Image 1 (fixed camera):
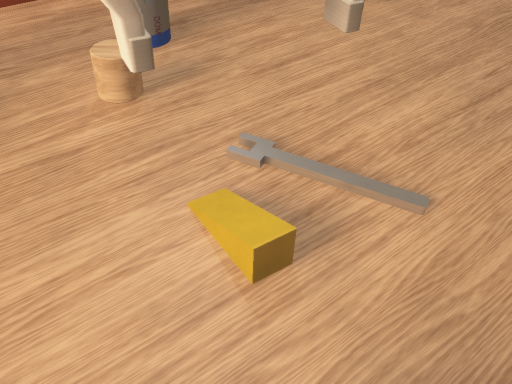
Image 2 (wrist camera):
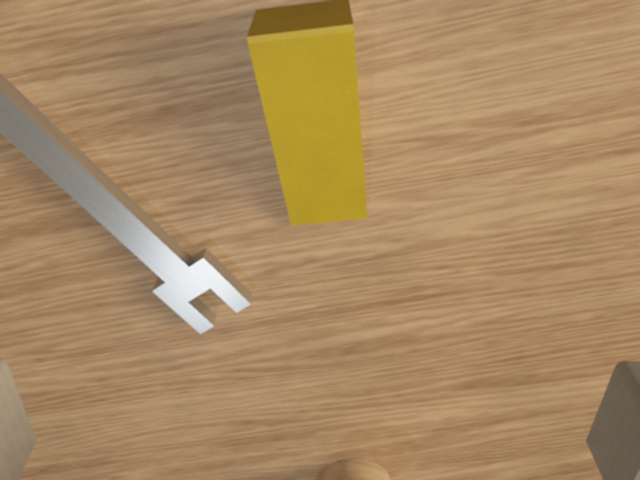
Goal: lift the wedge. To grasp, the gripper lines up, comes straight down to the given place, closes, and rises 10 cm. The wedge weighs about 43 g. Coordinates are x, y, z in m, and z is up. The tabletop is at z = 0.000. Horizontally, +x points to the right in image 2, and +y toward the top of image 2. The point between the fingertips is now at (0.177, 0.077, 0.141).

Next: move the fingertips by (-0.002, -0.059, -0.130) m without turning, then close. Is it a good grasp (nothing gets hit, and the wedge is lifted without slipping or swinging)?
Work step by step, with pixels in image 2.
Open fingertips: (186, 250) and (433, 251)
Their height above the table: 0.011 m
Way in: clear.
Between the pads: nothing. They close 0.007 m short of it.
Answer: No
